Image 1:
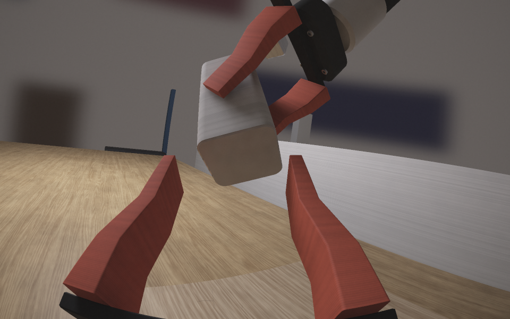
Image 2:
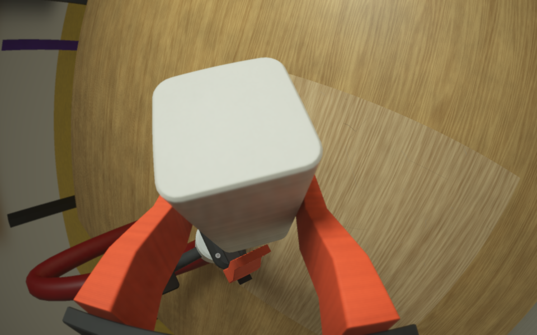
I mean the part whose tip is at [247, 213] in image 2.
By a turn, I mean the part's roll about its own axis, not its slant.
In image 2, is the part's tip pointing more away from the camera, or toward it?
away

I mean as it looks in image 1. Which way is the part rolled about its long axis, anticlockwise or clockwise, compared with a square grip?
clockwise
